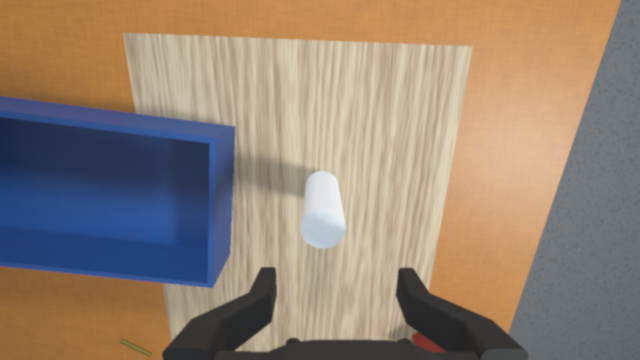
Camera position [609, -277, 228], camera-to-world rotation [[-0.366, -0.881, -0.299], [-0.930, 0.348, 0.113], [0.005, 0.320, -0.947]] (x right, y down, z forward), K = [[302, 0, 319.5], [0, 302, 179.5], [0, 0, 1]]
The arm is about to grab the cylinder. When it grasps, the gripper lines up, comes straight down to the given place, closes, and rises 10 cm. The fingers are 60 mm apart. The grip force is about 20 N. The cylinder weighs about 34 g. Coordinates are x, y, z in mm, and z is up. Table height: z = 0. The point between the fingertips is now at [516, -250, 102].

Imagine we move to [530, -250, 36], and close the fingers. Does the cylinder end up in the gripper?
Yes

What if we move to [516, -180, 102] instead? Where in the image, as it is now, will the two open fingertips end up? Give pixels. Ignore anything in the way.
[154, 323] and [268, 324]

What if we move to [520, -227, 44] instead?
[254, 234] and [342, 235]
